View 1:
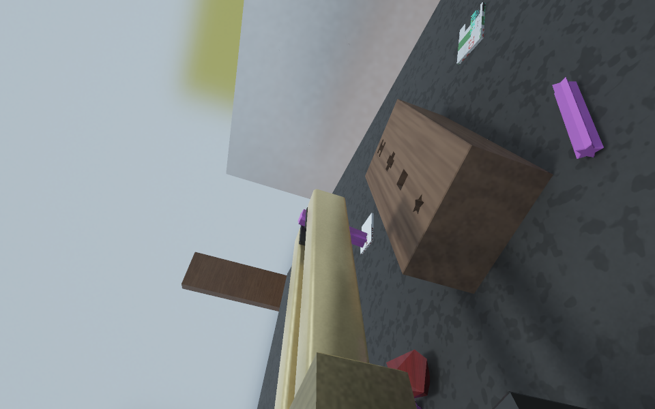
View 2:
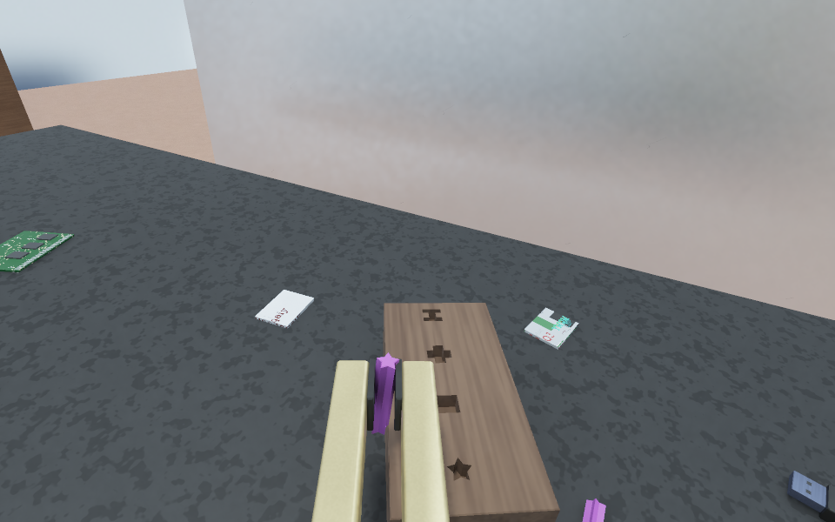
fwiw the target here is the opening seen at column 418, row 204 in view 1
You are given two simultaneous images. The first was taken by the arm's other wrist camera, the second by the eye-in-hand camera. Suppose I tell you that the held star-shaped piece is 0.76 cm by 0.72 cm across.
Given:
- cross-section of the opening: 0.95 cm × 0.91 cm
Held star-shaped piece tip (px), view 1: [364, 240]
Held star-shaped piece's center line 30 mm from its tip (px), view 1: [308, 219]
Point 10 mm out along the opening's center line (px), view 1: [397, 197]
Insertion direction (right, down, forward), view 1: [0.94, 0.29, 0.17]
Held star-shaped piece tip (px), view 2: [378, 427]
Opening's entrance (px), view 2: [459, 469]
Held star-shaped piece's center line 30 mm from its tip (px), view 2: [386, 369]
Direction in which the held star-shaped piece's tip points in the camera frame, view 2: [-0.14, 0.85, 0.51]
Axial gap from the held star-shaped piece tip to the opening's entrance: 11.6 mm
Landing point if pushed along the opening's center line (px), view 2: [377, 446]
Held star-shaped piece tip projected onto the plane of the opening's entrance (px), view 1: [385, 246]

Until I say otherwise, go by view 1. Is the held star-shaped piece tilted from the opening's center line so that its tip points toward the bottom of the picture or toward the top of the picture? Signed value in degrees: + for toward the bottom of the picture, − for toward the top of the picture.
4

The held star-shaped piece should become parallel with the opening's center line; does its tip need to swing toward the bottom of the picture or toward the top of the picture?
Up

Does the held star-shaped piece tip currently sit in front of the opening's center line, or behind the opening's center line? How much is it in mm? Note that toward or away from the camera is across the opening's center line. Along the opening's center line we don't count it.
Behind, 22.1 mm

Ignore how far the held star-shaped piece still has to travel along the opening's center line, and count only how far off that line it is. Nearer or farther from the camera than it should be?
farther

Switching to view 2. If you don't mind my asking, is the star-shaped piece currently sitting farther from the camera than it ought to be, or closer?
farther

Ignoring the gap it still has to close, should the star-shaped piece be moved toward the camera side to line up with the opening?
Yes
